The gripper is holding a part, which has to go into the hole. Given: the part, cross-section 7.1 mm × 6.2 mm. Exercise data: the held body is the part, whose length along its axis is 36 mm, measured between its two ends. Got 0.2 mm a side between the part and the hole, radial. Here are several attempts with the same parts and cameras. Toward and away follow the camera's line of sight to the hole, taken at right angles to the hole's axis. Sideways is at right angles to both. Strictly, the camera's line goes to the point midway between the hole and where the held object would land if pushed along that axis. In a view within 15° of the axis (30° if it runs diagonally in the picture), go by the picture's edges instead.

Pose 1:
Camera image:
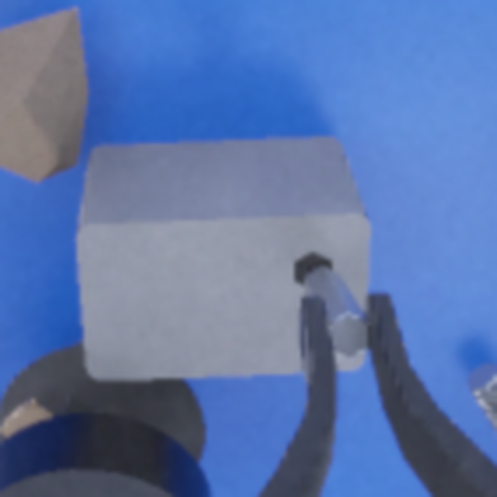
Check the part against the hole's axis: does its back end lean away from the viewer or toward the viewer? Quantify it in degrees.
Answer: toward, 17.4 degrees
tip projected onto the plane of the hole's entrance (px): [319, 275]
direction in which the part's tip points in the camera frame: [0.09, -0.09, 0.99]

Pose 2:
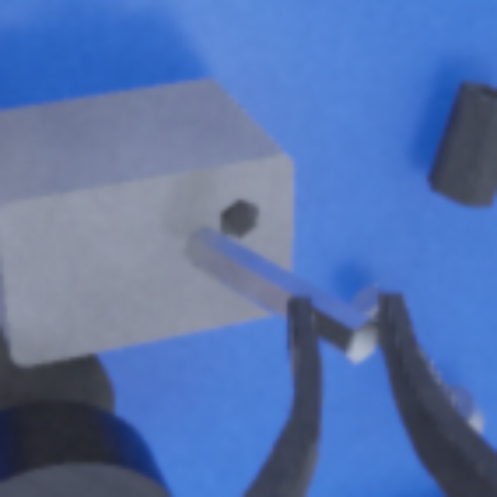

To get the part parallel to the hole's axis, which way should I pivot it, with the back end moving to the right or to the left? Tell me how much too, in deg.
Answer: left, 18.2 degrees
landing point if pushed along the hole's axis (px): [189, 233]
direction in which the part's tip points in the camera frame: [-0.58, -0.33, 0.74]

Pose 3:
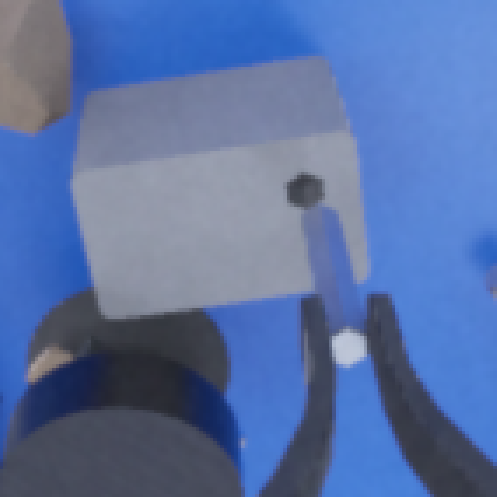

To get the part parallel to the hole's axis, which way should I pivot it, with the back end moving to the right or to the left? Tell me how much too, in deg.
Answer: left, 0.1 degrees

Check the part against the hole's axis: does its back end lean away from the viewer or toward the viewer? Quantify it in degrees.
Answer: 0.0 degrees
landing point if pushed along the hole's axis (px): [312, 190]
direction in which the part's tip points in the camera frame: [0.06, -0.44, 0.89]

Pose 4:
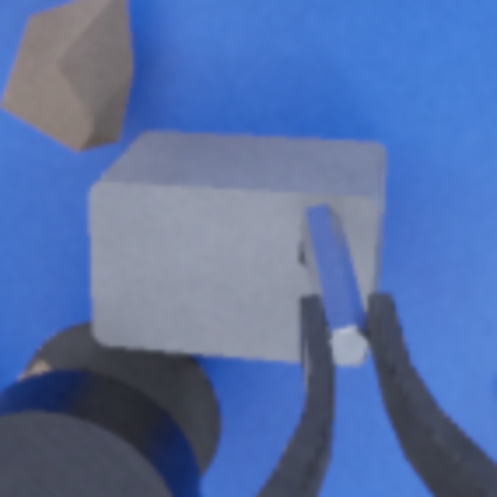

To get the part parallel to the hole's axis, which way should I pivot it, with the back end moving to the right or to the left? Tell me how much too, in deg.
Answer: left, 14.6 degrees

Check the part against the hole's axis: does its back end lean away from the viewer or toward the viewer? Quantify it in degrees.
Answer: away, 7.1 degrees
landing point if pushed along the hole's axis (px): [320, 217]
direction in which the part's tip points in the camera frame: [0.06, -0.44, 0.89]

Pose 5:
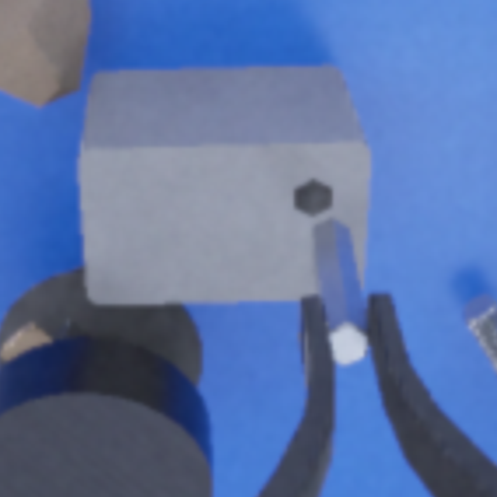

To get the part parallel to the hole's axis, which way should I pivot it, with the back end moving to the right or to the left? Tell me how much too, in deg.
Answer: right, 1.9 degrees

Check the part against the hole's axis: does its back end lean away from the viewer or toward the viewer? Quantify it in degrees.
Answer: toward, 5.4 degrees
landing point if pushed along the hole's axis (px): [324, 212]
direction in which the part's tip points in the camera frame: [0.12, -0.36, 0.93]

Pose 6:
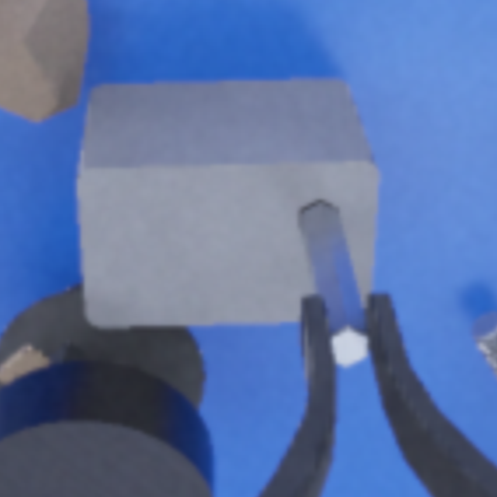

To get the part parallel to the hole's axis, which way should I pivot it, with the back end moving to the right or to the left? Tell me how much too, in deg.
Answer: 0.0 degrees

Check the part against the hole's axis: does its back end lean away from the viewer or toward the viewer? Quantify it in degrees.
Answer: 0.0 degrees
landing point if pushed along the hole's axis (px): [319, 218]
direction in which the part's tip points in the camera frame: [0.06, -0.44, 0.89]

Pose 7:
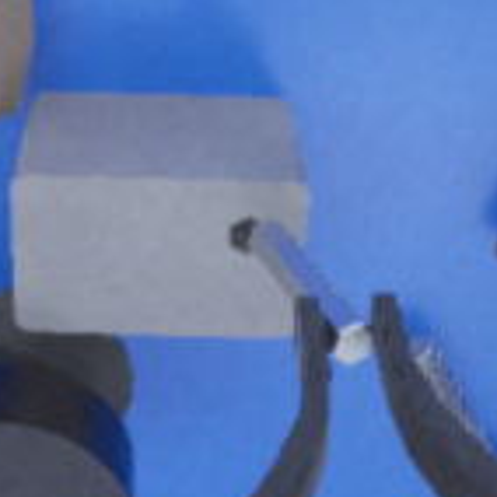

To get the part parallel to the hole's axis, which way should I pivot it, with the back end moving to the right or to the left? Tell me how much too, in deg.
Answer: left, 15.9 degrees

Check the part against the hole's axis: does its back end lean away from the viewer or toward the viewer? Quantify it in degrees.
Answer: toward, 1.7 degrees
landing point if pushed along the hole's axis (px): [265, 225]
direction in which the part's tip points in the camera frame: [-0.21, -0.36, 0.91]

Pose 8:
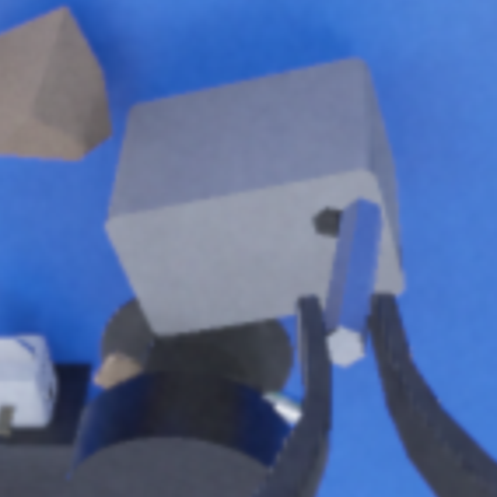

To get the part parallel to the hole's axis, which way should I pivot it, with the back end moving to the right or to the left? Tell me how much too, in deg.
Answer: right, 6.0 degrees

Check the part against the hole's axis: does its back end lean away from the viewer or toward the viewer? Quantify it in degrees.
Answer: toward, 9.5 degrees
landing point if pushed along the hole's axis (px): [361, 178]
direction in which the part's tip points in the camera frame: [0.27, -0.47, 0.84]
